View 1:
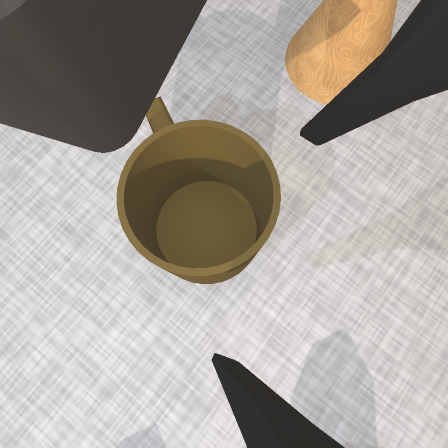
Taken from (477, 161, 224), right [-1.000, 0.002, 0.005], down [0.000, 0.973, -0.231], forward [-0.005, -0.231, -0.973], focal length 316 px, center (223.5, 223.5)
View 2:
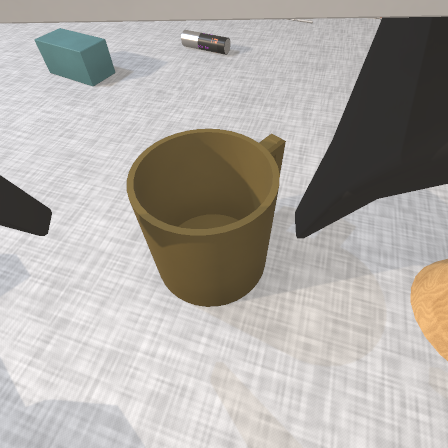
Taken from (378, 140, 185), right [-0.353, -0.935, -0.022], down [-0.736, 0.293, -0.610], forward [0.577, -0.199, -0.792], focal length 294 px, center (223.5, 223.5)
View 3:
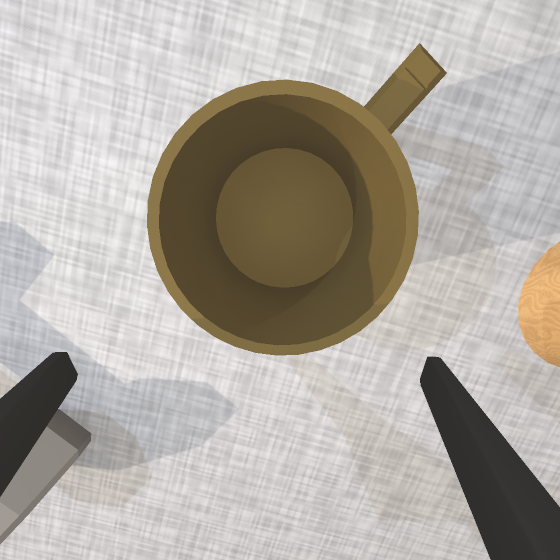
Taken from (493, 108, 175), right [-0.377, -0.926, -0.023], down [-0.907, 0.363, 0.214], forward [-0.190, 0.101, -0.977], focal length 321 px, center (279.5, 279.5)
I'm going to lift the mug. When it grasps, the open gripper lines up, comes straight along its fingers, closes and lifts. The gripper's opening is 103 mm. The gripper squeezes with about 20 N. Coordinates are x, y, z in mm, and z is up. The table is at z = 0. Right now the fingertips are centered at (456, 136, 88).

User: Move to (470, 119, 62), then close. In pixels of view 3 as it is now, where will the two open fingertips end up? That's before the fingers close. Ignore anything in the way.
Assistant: (140, 281) and (428, 283)

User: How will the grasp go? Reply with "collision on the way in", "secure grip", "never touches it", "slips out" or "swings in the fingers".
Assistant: secure grip

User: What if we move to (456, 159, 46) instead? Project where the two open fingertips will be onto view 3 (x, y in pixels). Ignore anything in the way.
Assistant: (90, 336) and (329, 338)

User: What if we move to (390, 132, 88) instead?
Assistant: (181, 528) and (494, 536)

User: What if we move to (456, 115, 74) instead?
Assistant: (155, 321) and (467, 325)

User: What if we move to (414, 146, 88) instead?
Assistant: (111, 487) and (430, 494)

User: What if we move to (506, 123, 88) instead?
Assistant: (20, 186) and (415, 186)

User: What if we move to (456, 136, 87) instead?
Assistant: (74, 362) and (422, 367)

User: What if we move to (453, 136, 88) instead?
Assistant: (77, 372) and (426, 377)

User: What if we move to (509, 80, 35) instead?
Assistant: (211, 147) and (466, 147)
